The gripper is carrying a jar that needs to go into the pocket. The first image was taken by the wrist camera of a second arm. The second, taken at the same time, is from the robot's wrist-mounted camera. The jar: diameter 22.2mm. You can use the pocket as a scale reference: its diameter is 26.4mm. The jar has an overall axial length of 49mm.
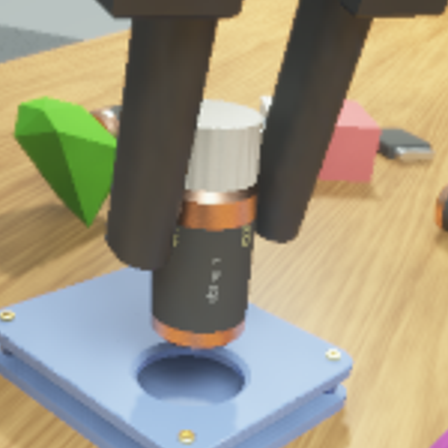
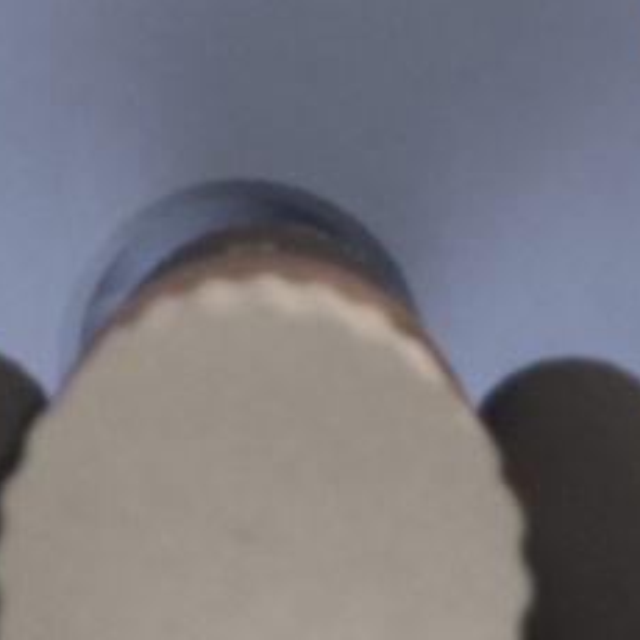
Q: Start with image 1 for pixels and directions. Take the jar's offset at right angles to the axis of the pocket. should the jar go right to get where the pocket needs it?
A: no

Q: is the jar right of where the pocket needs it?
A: yes

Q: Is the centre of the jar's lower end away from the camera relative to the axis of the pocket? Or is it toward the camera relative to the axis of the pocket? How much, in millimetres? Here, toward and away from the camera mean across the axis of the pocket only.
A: 2 mm away
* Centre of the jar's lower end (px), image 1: [197, 330]
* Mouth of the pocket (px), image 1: [191, 371]
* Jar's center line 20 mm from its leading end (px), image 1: [202, 250]
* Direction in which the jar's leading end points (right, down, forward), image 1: [-0.09, 0.80, 0.59]
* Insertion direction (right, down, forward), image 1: [-0.09, 0.80, 0.59]
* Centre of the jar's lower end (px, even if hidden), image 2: [263, 376]
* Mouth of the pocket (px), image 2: [241, 366]
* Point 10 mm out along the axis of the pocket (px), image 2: [239, 388]
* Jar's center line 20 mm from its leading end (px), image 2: [262, 432]
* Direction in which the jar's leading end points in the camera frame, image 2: [0.04, 0.11, 0.99]
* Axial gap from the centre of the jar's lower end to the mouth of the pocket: 10 mm
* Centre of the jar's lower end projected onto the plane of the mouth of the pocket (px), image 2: [263, 355]
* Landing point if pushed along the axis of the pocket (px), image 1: [195, 367]

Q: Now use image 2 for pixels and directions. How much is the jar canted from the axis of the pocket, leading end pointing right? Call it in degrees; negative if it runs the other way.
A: 0
